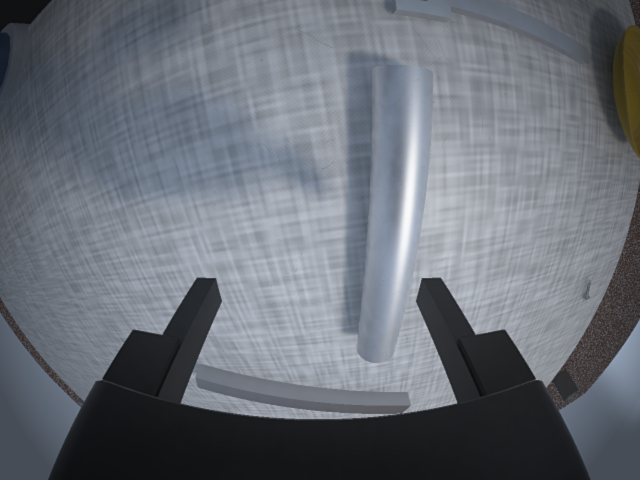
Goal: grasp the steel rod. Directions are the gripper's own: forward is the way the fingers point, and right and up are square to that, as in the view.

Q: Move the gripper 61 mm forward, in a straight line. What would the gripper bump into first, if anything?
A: The steel rod

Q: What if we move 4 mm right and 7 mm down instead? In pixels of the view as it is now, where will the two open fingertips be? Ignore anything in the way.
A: (231, 302) and (422, 301)

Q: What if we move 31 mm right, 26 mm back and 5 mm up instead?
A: (285, 330) and (511, 314)

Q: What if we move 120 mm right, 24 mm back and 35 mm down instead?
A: (483, 370) and (576, 339)
